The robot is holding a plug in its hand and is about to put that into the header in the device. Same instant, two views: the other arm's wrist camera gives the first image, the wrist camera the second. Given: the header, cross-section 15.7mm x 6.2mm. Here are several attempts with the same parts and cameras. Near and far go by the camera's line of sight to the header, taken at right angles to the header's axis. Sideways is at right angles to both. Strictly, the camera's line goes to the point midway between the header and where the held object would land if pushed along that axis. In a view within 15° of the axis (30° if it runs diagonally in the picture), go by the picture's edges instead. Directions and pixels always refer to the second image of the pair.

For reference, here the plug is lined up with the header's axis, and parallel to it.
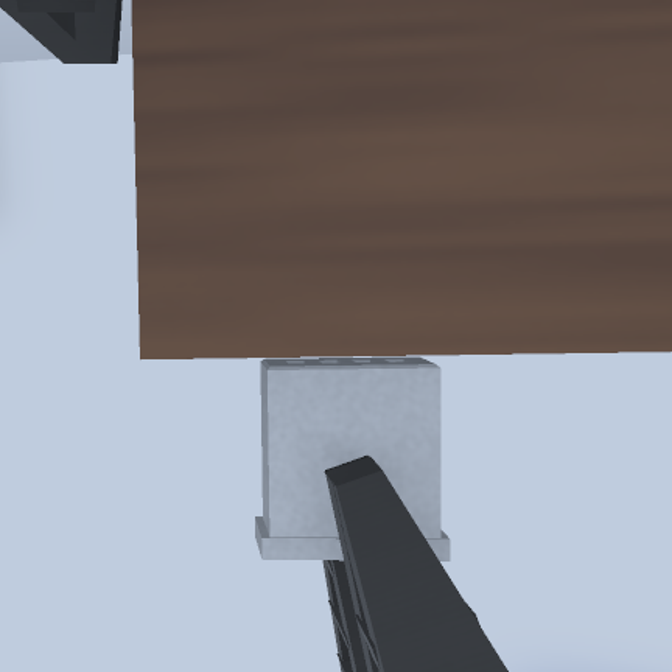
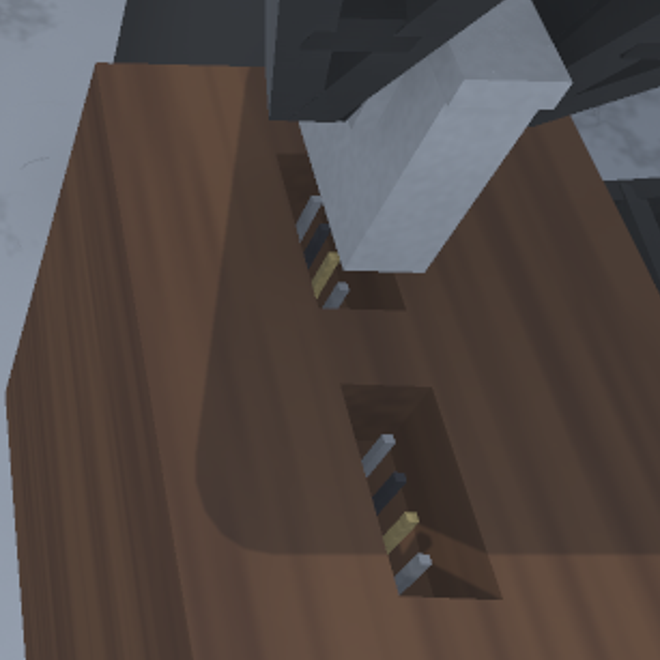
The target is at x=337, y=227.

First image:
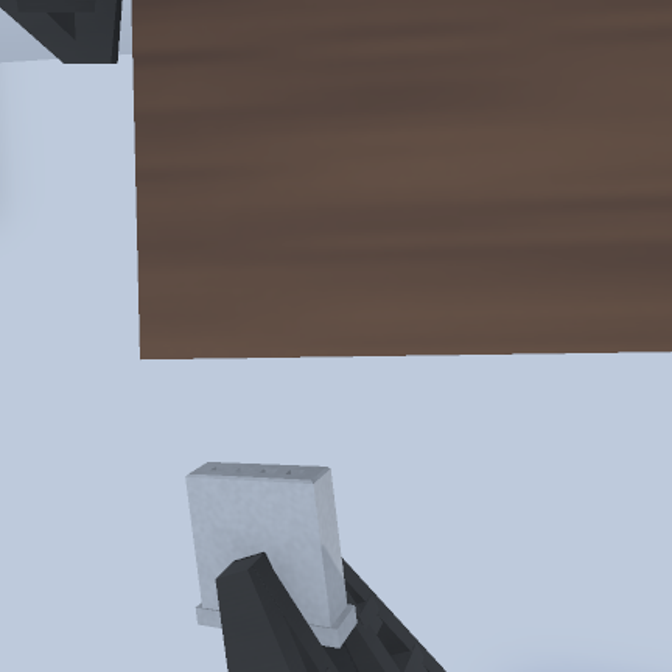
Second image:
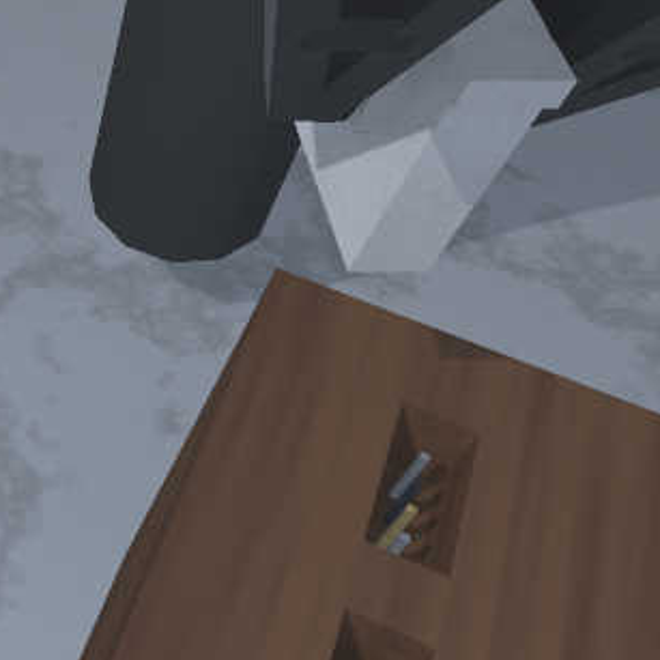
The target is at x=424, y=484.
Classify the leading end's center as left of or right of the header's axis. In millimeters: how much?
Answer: 15.3 mm left
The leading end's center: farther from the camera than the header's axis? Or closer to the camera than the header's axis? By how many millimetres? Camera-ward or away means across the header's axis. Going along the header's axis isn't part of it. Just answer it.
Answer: 4.2 mm farther
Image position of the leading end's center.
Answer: x=355, y=195
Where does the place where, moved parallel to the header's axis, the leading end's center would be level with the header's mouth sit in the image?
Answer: x=266, y=355

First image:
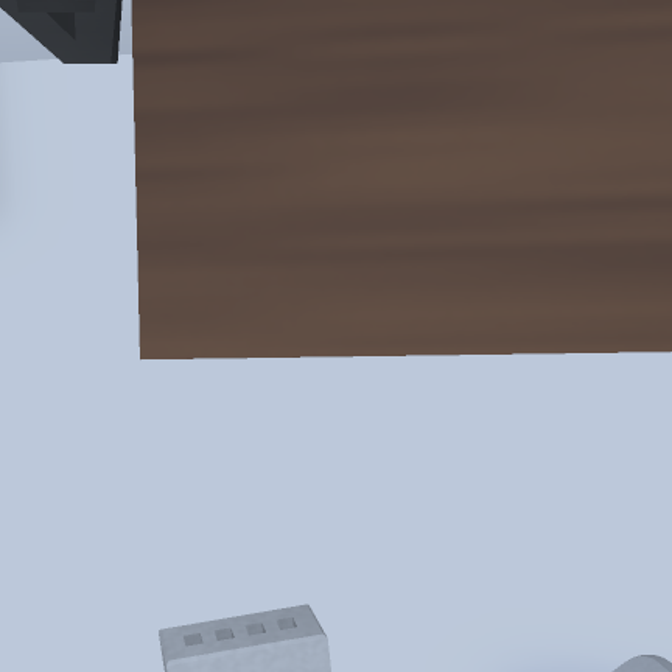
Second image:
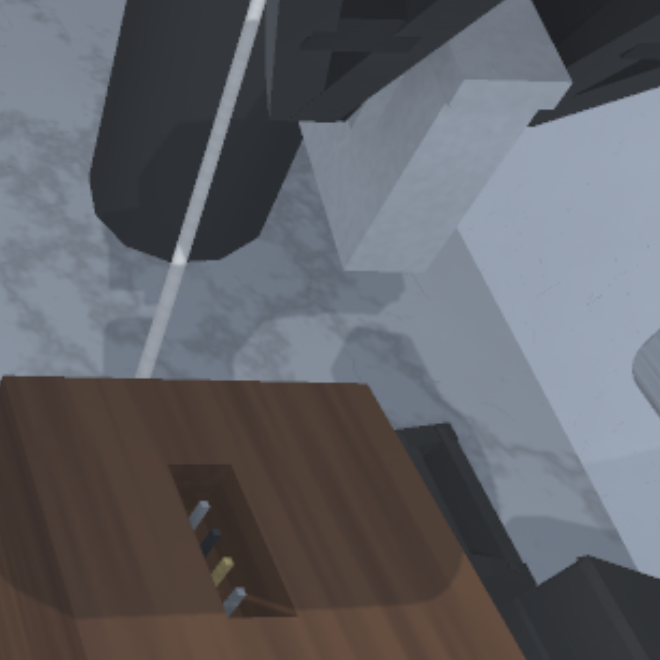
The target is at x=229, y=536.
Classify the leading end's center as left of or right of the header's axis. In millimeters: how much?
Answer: 6.6 mm left
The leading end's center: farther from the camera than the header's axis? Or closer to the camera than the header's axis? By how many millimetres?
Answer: 7.8 mm farther
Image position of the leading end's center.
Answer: x=356, y=195
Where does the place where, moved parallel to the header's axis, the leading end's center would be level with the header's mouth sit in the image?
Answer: x=197, y=444

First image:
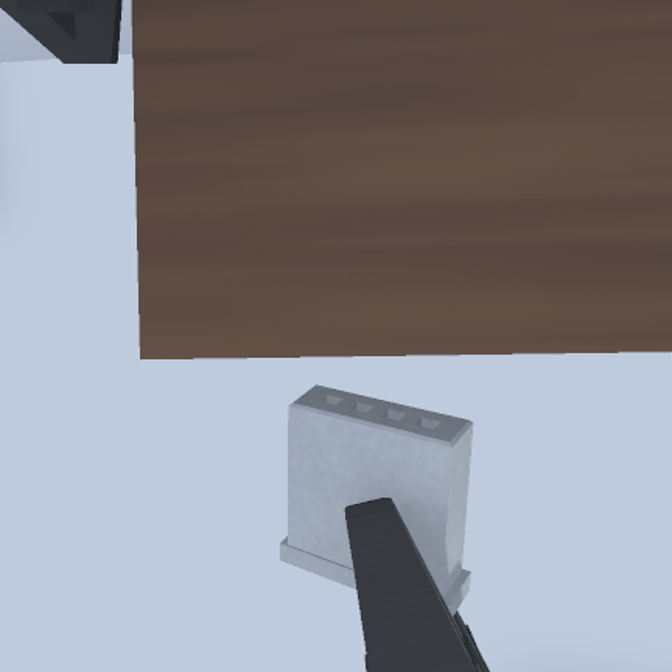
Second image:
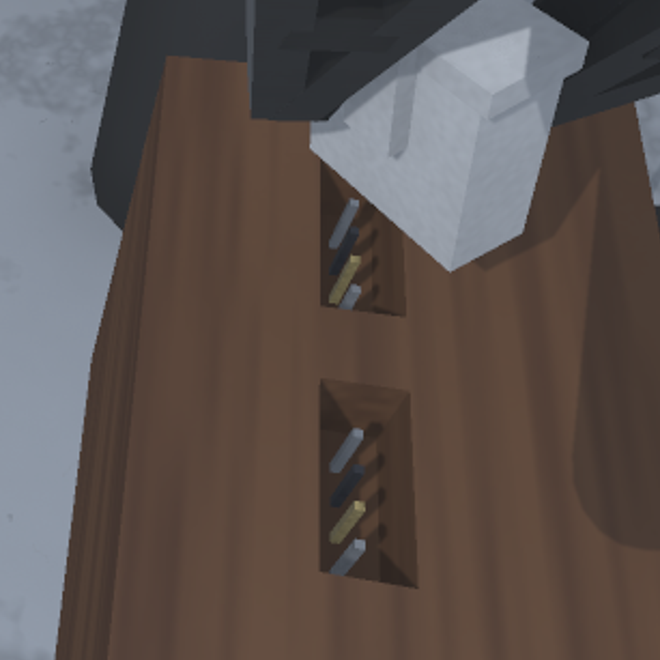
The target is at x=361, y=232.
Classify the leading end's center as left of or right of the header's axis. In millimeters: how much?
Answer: 1.6 mm right
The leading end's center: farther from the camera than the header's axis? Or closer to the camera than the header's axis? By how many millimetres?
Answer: 2.1 mm closer
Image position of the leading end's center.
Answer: x=409, y=190
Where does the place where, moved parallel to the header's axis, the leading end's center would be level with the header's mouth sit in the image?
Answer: x=372, y=259
